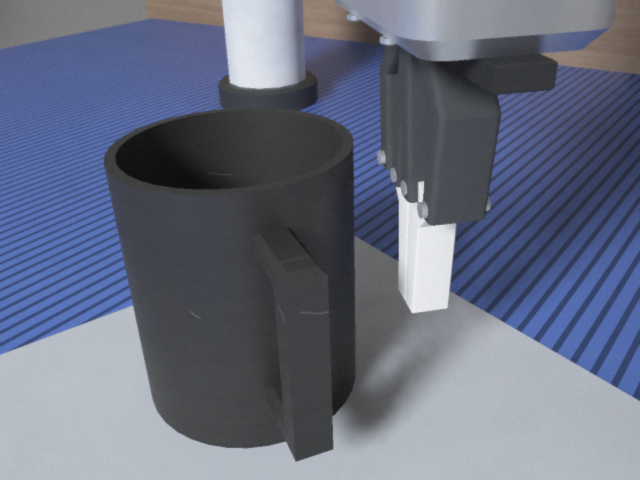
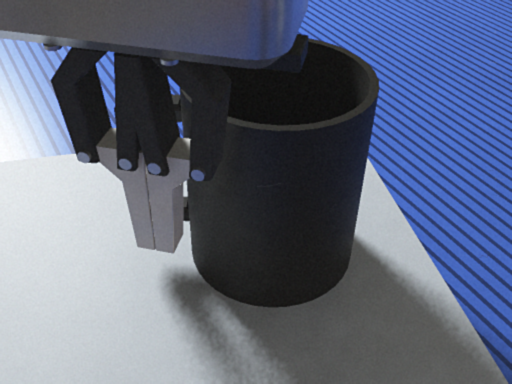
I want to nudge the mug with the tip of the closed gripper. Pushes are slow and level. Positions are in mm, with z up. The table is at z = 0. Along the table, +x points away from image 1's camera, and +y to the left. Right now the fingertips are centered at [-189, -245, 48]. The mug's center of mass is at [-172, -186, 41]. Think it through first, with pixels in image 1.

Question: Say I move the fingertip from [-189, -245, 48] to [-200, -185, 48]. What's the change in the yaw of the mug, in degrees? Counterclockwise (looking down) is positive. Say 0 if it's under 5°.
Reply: Center of mass: [250, 292]
Path: [422, 297] to [237, 323]
Looking along the push, its line passes 28 mm left of the center of mass.
Pushing on the left turns it clockwise.
Answer: -17
